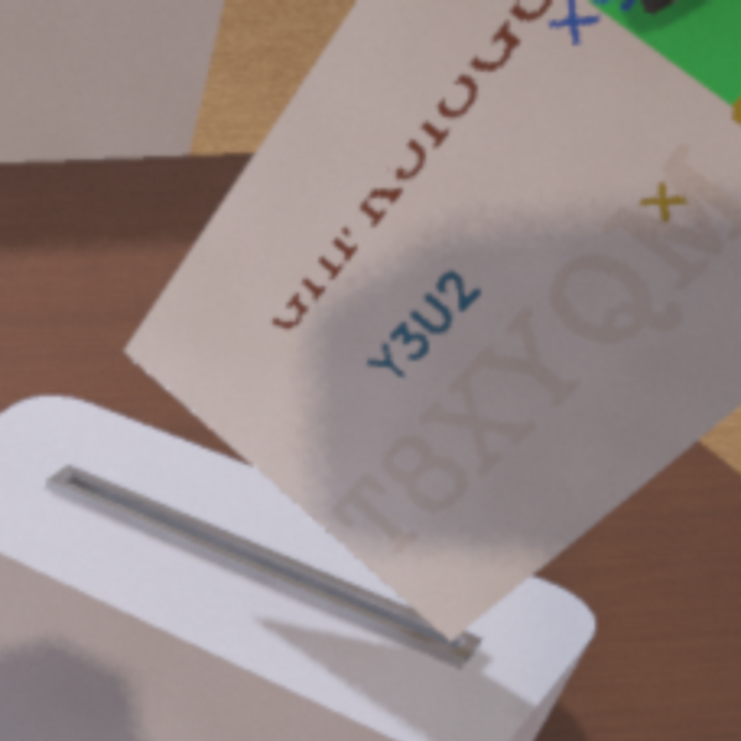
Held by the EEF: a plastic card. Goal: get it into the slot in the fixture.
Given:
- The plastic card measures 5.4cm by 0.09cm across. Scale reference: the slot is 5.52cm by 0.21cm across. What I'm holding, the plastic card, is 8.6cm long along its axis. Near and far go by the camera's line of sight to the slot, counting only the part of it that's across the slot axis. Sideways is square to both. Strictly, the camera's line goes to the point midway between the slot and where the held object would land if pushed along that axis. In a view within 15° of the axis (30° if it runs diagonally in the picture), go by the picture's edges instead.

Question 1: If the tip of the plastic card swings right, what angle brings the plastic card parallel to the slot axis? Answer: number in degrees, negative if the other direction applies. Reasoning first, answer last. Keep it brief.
Tip at (282, 490)
50 mm back along its center line: (603, 134)
If it were straight, that would be at (427, 51)
The difference has a component of 194.2 px right
At about 11.35 px/mm, that's 194.2 / 11.35 = 17.1 mm
Its rear end leans asin(17.1 / 50) = 20° that way, so its tip points left
=> 20
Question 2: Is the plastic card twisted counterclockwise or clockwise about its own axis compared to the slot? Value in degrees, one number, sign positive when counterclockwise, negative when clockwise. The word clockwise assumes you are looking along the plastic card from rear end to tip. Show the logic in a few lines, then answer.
Across its tip, its midline runs from (133, 357) to (442, 632)
Matched to the slot, that would run from (130, 359) to (444, 630)
So it's rolled about 1° clockwise
=> -1
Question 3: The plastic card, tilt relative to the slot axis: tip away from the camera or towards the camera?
away
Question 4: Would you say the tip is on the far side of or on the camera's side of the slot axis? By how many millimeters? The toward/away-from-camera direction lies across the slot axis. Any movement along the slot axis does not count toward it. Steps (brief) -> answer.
Tip at (282, 490), slot at (248, 552)
Gap along the axis ≈ 10.0 mm
Pushed straight in, it lands at (260, 557)
Its miss has a component of 1.8 px towards the camera
Scale that way ≈ 4.17 px/mm
Offset = 1.8 / 4.17 = 0.4 mm
=> camera's side, 0.4 mm
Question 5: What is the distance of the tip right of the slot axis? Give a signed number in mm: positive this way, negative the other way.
1.6
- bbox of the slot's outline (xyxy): [66, 474, 460, 645]
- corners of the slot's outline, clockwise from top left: (66, 479), (74, 474), (460, 637), (453, 645)
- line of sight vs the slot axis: 58°
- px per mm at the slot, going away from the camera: 4.2
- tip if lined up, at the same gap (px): (269, 486)
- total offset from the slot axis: 1.6 mm
